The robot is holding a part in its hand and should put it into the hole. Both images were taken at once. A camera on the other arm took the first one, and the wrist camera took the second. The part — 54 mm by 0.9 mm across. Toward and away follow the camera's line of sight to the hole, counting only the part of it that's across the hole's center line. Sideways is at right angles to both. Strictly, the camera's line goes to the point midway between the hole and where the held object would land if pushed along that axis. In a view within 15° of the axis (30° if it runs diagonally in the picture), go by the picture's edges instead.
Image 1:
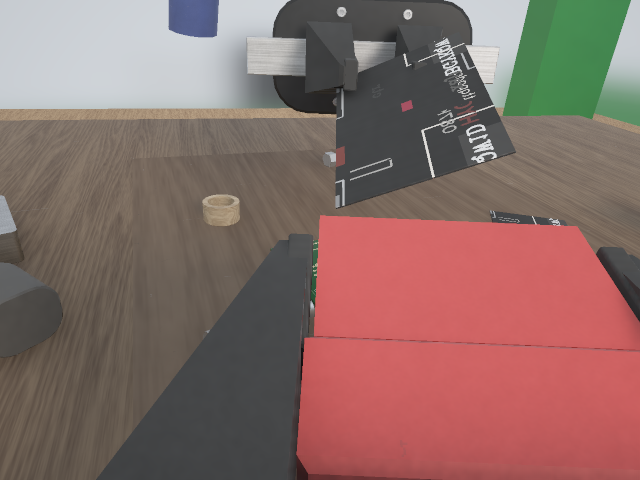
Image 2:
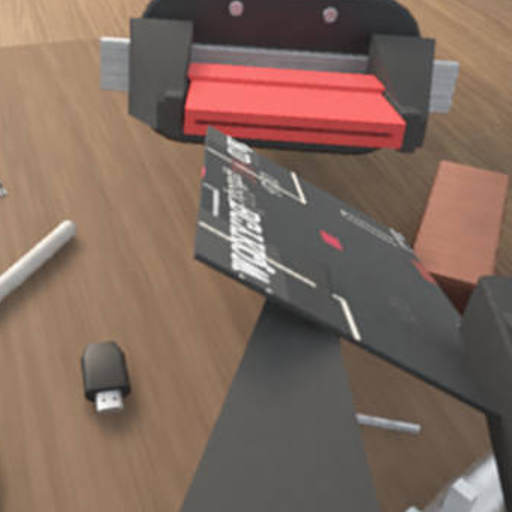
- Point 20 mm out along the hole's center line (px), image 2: [300, 150]
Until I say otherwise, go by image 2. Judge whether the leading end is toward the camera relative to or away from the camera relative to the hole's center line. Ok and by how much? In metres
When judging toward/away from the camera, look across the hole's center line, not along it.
0.0048 m away
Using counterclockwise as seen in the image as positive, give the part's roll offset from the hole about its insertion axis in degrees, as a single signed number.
-26
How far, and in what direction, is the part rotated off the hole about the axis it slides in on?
26 degrees clockwise
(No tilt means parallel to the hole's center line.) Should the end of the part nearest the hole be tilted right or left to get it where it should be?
right
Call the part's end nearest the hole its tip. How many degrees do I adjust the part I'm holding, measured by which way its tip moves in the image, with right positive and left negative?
2°
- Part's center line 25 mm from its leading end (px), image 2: [319, 213]
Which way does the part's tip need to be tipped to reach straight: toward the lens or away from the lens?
Toward the lens, by 5°.
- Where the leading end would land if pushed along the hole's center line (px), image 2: [295, 145]
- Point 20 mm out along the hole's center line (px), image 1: [432, 186]
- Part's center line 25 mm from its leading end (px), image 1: [411, 135]
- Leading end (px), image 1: [420, 182]
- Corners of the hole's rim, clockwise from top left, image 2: [198, 119], [389, 133], [389, 137], [198, 124]
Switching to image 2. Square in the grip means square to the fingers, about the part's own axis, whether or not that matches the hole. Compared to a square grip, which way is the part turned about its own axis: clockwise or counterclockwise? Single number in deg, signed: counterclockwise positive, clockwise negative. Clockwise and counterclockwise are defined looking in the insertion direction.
-26
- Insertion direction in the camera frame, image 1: [-0.03, 0.64, -0.77]
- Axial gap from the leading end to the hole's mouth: 0.0299 m
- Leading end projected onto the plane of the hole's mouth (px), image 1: [437, 247]
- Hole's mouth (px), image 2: [293, 128]
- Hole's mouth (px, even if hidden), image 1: [445, 232]
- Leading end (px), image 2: [305, 182]
